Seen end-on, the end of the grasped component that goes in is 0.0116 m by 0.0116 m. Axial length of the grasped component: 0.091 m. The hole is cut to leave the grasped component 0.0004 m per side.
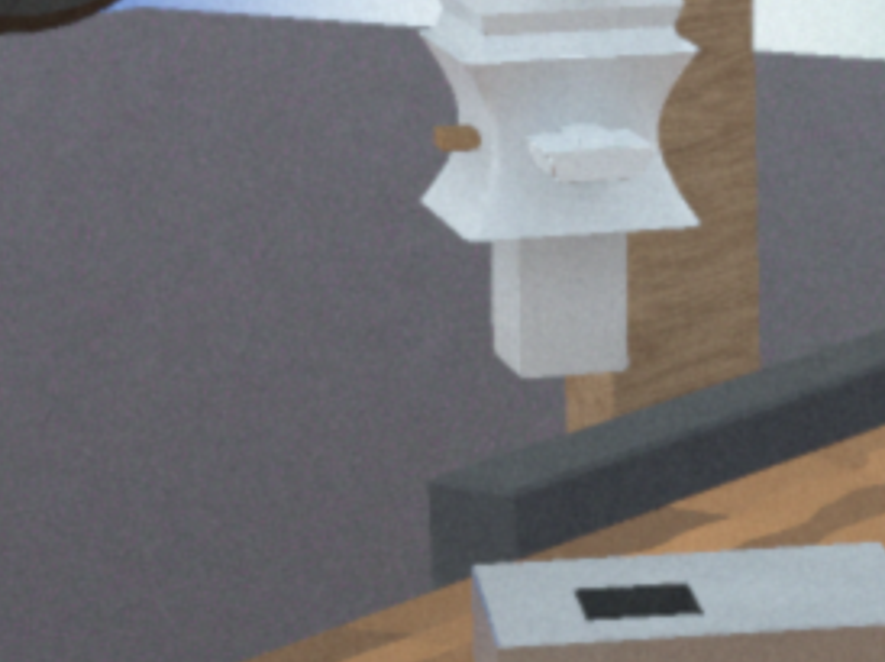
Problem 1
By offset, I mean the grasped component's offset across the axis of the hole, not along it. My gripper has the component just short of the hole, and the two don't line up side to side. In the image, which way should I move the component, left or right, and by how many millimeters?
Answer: Right, 7.5 mm
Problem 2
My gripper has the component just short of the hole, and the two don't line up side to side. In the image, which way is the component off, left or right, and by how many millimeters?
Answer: Left, 7.5 mm
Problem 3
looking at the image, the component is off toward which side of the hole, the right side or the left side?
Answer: the left side
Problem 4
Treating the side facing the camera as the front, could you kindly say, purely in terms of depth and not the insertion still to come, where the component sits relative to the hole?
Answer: Behind it
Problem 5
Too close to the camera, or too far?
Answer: Too far.
